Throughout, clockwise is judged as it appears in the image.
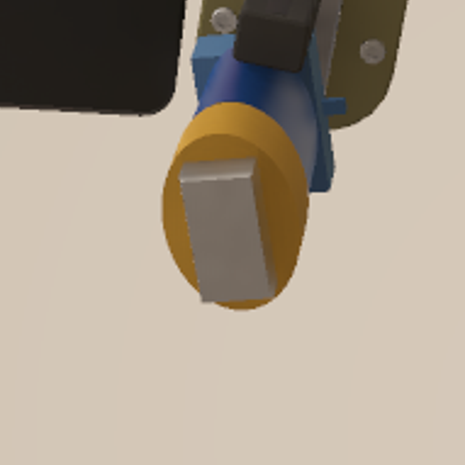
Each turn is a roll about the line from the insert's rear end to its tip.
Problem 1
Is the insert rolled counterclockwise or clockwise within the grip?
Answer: Counterclockwise
